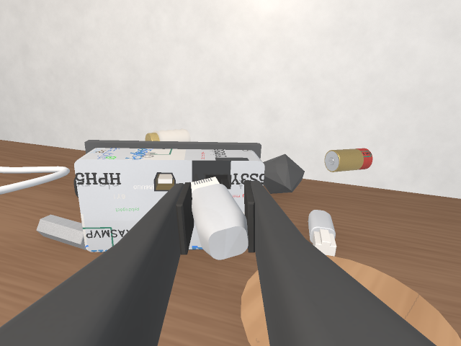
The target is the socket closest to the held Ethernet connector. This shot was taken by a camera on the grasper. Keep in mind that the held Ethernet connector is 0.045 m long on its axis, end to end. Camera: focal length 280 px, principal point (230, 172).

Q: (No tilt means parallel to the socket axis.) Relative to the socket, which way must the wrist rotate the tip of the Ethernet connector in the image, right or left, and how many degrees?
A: Right, 8 degrees

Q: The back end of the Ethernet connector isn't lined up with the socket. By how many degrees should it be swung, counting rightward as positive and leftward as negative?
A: -8°

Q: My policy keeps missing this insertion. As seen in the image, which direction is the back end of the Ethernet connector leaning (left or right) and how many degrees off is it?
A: Right, 8 degrees

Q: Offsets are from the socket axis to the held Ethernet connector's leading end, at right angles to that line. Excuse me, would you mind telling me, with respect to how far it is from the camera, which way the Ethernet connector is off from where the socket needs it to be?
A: Too near the camera

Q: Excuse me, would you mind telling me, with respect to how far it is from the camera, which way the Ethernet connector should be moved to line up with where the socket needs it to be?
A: Farther from the camera

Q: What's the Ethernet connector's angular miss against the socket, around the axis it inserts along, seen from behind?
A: 11 degrees counterclockwise

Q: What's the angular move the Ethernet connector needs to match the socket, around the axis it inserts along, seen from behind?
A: 11 degrees clockwise

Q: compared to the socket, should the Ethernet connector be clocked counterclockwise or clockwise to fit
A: clockwise

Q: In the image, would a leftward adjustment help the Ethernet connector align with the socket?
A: No

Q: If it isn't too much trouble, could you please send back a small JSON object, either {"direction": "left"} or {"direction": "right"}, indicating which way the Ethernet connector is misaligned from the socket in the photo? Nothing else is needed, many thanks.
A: {"direction": "left"}
